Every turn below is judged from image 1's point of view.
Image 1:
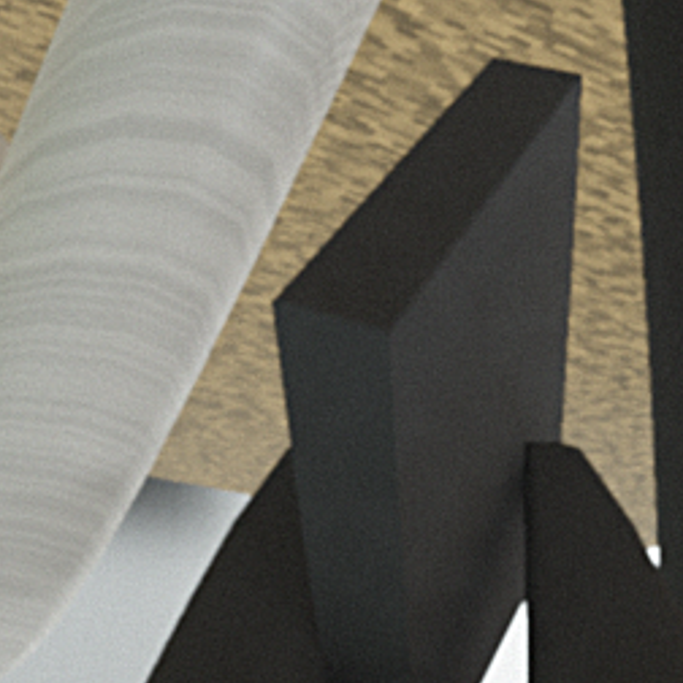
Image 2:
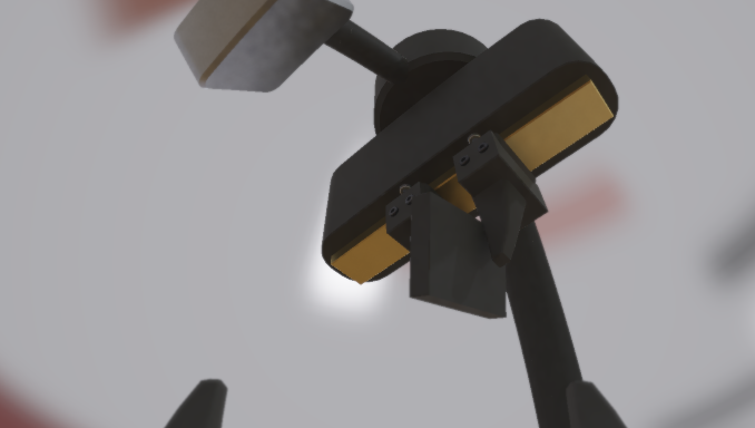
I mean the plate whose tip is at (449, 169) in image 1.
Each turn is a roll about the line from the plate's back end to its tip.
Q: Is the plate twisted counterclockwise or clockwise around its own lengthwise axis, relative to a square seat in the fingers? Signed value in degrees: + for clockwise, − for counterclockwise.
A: 23
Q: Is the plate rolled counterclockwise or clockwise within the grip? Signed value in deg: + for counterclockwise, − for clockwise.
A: -23
